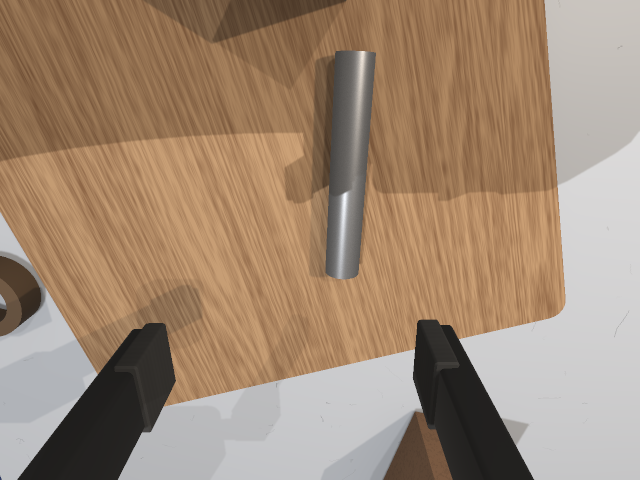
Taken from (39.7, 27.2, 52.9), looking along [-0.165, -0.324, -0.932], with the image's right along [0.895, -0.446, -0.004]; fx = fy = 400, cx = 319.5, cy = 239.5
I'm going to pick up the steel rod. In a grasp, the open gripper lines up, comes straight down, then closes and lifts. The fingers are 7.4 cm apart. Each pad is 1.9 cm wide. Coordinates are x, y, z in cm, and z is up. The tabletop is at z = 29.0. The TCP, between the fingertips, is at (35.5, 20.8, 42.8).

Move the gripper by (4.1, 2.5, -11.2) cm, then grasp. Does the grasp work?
No
